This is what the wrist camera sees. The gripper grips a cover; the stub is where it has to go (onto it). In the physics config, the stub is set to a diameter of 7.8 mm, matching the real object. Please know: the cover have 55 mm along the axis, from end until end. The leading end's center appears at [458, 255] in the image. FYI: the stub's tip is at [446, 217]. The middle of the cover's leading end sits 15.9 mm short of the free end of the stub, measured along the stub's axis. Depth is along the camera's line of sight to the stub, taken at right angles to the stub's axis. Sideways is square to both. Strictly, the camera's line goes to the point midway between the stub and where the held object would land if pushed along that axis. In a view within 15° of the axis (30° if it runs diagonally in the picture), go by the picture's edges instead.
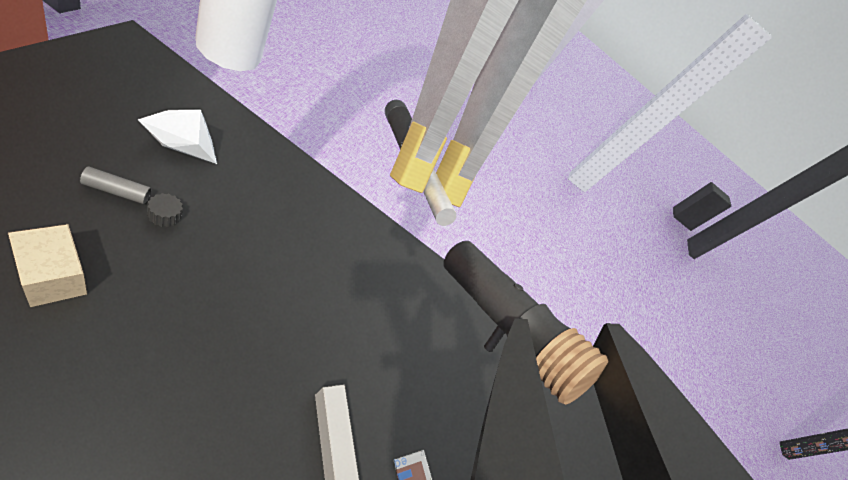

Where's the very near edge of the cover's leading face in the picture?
[454, 244]
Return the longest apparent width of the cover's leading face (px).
37 px
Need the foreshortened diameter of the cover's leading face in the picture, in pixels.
20 px
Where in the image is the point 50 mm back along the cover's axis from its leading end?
[571, 367]
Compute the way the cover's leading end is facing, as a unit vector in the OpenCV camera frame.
[-0.55, -0.58, 0.60]
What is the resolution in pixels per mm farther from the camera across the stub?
2.1
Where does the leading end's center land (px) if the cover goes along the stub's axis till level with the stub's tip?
[444, 226]
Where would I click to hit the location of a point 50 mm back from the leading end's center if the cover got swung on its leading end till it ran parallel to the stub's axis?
[518, 386]
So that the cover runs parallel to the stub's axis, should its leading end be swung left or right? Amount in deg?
Right, 17.2°
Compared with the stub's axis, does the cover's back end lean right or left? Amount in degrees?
Right, 17.2°
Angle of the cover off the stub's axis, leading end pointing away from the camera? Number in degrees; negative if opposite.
-10.0
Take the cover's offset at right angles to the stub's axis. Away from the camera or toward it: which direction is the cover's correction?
Toward the camera.
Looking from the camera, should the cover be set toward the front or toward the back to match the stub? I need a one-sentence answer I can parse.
It should be set toward the front.
